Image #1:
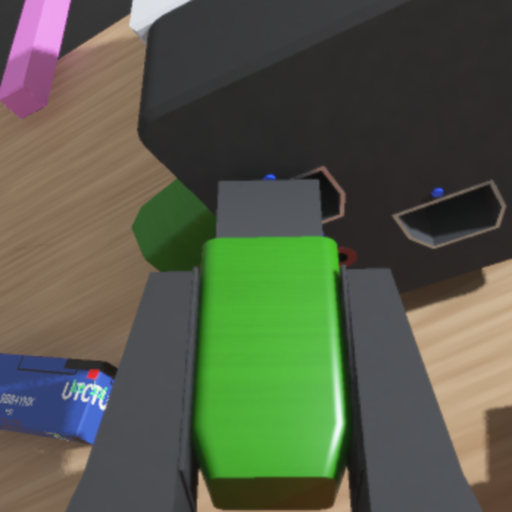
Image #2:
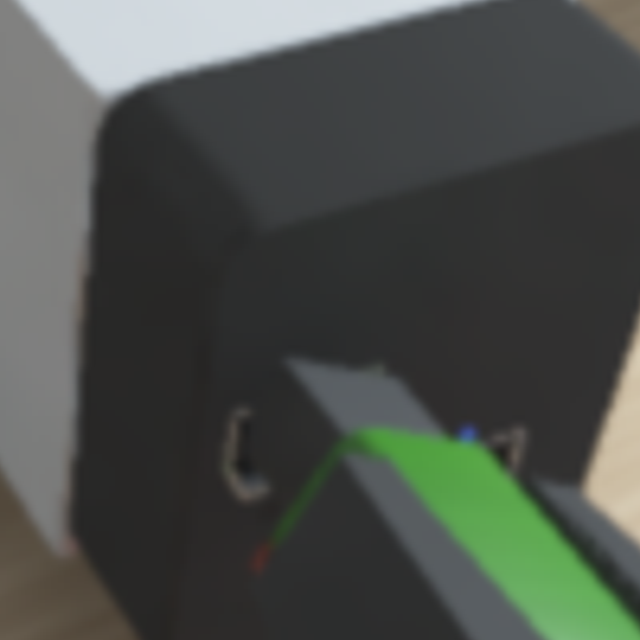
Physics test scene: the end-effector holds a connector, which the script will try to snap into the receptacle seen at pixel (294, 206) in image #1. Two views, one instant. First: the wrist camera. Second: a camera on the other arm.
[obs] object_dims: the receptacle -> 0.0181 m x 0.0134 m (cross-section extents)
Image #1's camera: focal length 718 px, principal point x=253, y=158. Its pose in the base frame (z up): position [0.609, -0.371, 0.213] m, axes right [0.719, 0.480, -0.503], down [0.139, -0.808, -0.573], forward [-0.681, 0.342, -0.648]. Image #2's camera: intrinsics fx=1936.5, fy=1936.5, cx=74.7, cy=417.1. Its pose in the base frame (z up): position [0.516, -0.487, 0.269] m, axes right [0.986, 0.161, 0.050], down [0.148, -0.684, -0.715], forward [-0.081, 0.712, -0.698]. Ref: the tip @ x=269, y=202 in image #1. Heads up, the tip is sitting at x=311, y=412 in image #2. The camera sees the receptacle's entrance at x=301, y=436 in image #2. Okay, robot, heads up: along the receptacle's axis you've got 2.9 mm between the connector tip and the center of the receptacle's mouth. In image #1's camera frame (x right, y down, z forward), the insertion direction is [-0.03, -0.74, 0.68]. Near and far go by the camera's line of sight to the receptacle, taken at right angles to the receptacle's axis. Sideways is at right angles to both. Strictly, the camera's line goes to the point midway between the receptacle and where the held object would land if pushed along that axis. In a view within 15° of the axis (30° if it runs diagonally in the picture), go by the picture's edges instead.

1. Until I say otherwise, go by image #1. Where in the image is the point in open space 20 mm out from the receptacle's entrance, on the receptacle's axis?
x=302, y=299

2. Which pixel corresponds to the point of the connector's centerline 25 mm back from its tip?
x=270, y=326

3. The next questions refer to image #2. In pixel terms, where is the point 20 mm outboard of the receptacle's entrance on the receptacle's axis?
x=398, y=557

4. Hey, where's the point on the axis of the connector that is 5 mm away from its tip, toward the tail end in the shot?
x=334, y=442

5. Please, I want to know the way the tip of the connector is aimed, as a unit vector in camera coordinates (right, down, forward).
[-0.42, -0.63, 0.65]

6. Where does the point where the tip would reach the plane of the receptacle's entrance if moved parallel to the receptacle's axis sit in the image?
x=297, y=395

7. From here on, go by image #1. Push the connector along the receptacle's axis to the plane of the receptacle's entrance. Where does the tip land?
x=268, y=189

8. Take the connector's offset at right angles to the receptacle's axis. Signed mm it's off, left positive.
4.5 mm

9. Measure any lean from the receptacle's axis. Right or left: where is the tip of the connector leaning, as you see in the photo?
right

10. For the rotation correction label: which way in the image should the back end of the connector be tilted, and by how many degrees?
Right, 2°

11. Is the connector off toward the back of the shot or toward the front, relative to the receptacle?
Toward the front

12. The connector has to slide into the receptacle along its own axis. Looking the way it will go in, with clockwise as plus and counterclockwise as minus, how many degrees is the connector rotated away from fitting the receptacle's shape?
+28°

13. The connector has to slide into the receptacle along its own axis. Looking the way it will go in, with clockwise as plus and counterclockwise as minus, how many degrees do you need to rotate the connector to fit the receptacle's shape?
-28°

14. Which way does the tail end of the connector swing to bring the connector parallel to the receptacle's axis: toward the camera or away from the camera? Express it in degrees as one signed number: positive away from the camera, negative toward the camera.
0

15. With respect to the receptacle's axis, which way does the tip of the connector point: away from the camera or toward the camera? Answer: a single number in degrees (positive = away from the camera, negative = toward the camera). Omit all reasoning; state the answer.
0

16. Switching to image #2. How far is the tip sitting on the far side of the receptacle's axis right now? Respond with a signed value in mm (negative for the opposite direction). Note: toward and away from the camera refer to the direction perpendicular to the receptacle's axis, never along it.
-6.7
